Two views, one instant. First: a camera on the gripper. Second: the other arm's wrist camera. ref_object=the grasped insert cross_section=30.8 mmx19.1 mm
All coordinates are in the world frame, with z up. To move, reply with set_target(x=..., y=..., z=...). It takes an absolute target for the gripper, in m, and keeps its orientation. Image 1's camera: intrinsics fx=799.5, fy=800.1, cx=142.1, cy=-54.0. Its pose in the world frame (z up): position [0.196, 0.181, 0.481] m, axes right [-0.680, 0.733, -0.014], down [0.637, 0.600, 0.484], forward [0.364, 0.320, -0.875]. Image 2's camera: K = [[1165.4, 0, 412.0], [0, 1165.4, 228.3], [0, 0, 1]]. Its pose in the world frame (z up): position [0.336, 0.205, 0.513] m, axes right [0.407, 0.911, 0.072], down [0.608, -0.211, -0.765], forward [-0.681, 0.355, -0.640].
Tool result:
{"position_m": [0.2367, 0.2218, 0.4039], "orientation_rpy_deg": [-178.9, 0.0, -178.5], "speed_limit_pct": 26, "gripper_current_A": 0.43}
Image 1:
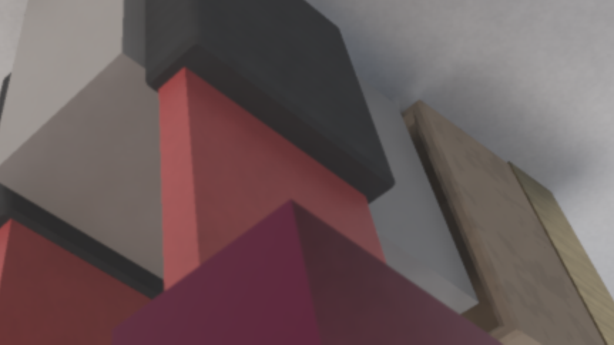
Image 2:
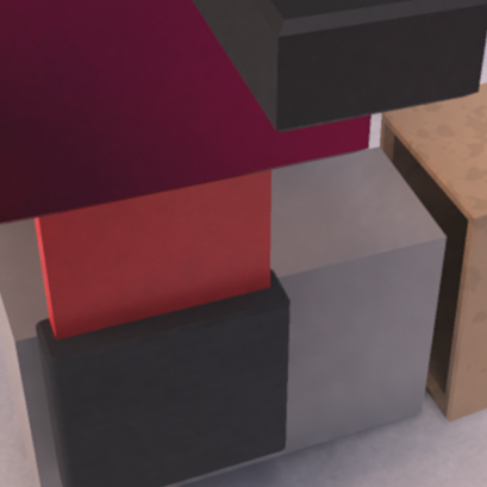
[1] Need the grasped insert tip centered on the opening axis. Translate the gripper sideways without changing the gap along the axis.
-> set_target(x=0.2367, y=0.2218, z=0.4055)
